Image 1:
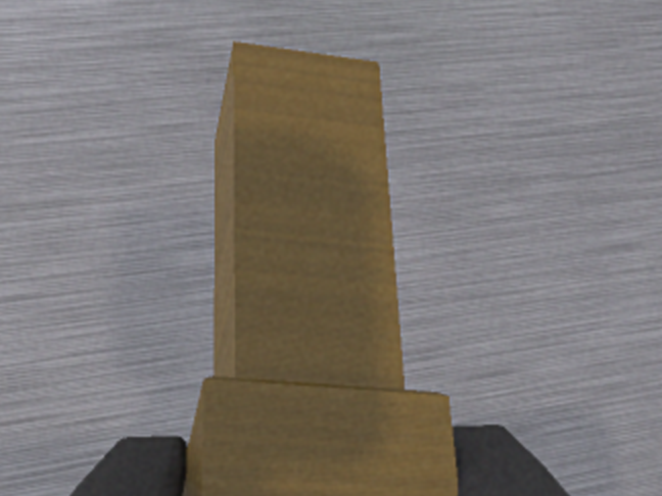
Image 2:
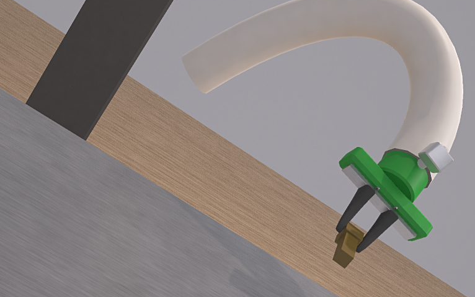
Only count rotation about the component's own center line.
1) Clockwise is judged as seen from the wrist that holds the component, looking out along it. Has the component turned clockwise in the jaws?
yes
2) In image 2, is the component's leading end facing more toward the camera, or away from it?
toward
